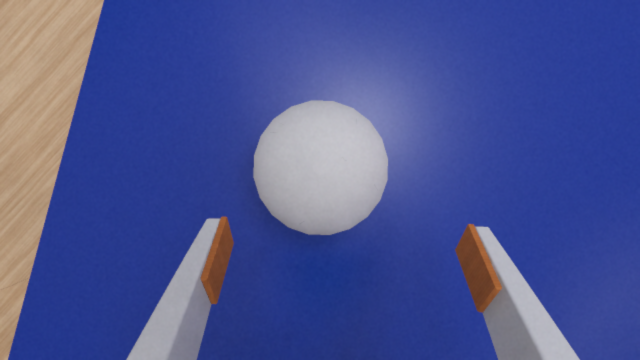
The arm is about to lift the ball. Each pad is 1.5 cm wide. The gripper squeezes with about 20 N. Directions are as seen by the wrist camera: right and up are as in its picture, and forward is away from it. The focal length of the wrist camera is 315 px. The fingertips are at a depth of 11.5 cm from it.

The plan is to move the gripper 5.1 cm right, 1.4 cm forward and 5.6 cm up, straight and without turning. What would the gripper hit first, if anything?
The ball

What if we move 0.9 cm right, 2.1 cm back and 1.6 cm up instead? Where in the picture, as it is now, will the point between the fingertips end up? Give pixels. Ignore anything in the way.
(381, 192)

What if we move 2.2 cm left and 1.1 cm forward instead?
(287, 228)

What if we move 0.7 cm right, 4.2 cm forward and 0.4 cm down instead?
(352, 226)

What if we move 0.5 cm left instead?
(331, 233)

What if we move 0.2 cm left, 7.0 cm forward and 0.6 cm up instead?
(332, 202)

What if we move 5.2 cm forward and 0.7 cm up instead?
(337, 204)

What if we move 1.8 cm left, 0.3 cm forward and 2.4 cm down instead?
(296, 297)

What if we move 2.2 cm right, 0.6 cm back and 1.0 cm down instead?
(410, 264)
